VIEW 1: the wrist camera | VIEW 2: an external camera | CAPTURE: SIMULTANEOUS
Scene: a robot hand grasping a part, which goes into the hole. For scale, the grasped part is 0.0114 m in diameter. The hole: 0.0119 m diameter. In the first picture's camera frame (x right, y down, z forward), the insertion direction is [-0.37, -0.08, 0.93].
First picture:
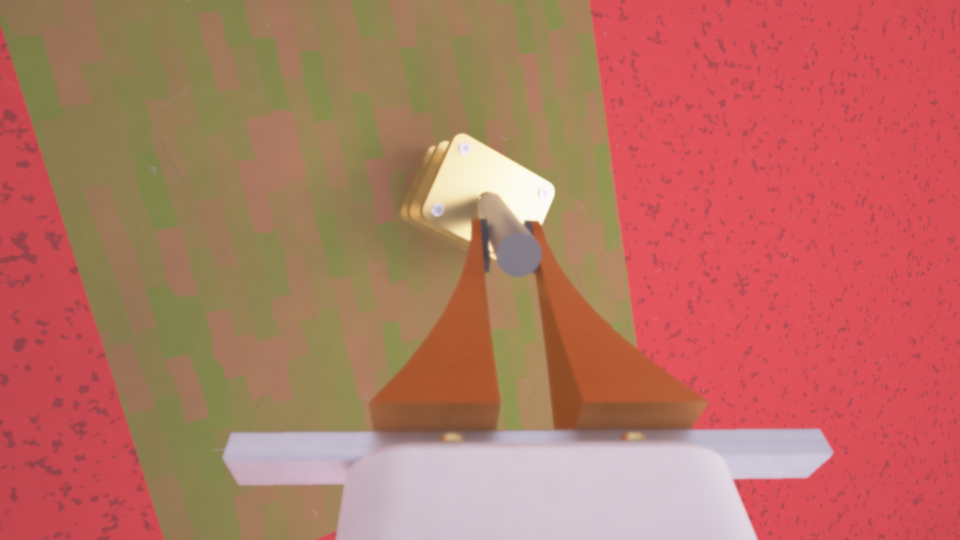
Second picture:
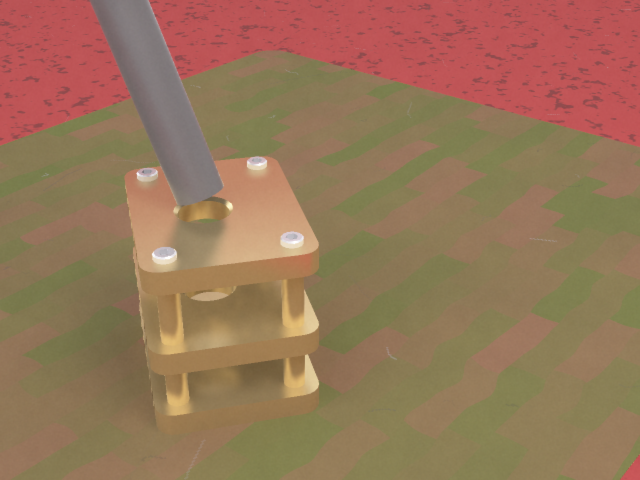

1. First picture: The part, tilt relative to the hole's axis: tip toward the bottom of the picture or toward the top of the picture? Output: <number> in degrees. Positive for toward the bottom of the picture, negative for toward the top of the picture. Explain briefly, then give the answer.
Tip at (490, 206)
50 mm back along its center line: (504, 230)
If it were straight, that would be at (553, 202)
The difference has a component of 24.2 px toward the bottom of the picture
At about 3.18 px/mm, that's 24.2 / 3.18 = 7.6 mm
Its rear end leans asin(7.6 / 50) = 9° that way, so its tip points toward the top of the picture
Answer: -9
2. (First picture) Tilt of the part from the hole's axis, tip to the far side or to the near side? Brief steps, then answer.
Tip at (490, 206)
50 mm back along its center line: (504, 230)
If it were straight, that would be at (553, 202)
The difference has a component of 45.5 px to the near side
At about 2.82 px/mm, that's 45.5 / 2.82 = 16.1 mm
Its rear end leans asin(16.1 / 50) = 19° that way, so its tip points to the far side
Answer: far side
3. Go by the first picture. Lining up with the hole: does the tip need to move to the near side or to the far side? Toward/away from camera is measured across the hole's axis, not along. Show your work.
The first picture: tip at (490, 206), hole at (489, 207)
The second picture: tip at (200, 194), hole at (203, 209)
Let g be the gap along the axis, d the offset away from the first picture's camera, and s the offset downward in the first picture
s ≈ -0.1 mm
In the first picture it looks 0.5 mm out along the axis: 0.4 g + 0.92 d = 0.5
In the second picture it looks 3.5 mm out along the axis: 0.89 g - 0.38 d - 0.26 s = 3.5
Solving: g = 3.5 mm, d = -1.0 mm
Answer: far side
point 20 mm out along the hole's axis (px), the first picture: (510, 205)
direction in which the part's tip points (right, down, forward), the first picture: [-0.05, -0.26, 0.96]
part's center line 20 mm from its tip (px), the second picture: (166, 112)
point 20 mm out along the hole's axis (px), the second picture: (197, 127)
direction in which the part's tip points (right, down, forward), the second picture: [0.33, 0.88, 0.35]
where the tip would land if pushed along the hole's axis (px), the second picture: (201, 207)
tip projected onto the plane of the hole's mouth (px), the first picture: (487, 206)
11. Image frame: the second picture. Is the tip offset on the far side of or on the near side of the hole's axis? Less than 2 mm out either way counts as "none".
none
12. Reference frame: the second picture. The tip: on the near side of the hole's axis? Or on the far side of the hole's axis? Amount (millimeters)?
0.9 mm to the far side
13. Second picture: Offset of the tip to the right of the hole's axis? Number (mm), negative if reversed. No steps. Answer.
-0.4
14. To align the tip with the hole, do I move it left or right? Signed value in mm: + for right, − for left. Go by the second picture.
+0.4
